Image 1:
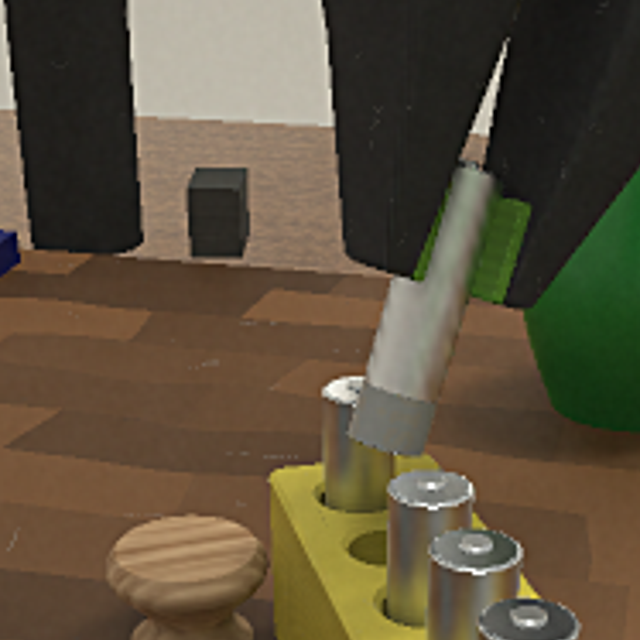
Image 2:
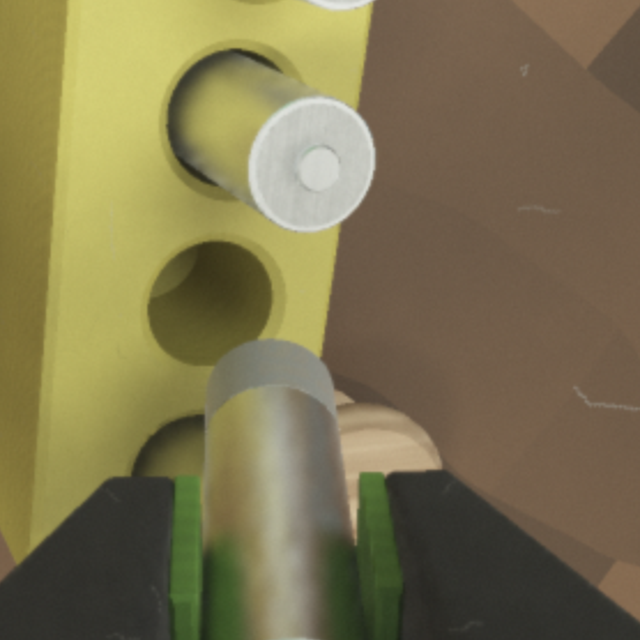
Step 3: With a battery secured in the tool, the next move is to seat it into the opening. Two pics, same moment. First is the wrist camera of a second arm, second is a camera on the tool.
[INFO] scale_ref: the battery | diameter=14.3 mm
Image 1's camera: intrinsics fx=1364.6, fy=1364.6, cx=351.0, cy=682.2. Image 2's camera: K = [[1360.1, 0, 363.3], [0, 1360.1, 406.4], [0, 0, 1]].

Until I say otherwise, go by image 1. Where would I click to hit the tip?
[384, 446]
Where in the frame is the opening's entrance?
[390, 543]
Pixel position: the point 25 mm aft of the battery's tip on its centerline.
[424, 311]
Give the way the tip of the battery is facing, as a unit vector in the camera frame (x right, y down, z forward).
[-0.27, 0.91, 0.30]
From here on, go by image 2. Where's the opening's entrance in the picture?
[215, 308]
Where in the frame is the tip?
[269, 393]
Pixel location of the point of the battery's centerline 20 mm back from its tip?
[275, 495]
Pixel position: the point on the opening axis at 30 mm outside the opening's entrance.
[315, 400]
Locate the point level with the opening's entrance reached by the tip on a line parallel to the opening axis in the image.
[213, 338]
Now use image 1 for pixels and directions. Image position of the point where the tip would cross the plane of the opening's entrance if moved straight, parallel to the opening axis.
[383, 534]
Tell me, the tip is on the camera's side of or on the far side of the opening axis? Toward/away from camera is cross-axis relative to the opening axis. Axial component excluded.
far side
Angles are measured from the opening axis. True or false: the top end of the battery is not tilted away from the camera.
False
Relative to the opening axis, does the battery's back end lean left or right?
right
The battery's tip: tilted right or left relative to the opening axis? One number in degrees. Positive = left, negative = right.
15.5
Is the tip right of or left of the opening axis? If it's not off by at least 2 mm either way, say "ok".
ok
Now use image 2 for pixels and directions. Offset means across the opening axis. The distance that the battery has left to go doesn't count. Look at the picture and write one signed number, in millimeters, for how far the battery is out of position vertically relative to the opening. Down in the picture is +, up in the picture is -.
+4.0 mm
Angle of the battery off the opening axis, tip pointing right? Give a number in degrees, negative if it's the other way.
20.7
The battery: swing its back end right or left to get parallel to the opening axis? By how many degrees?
20.7° right
